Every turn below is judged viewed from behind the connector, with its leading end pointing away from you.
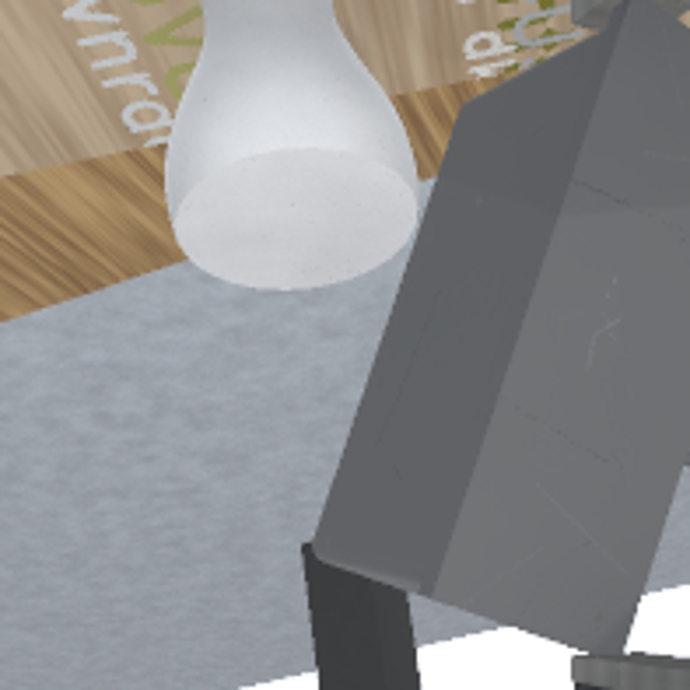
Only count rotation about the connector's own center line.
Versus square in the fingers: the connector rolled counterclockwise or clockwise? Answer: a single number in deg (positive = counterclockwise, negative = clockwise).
-18
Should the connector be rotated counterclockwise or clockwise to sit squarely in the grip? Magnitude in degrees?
counterclockwise, 18 degrees
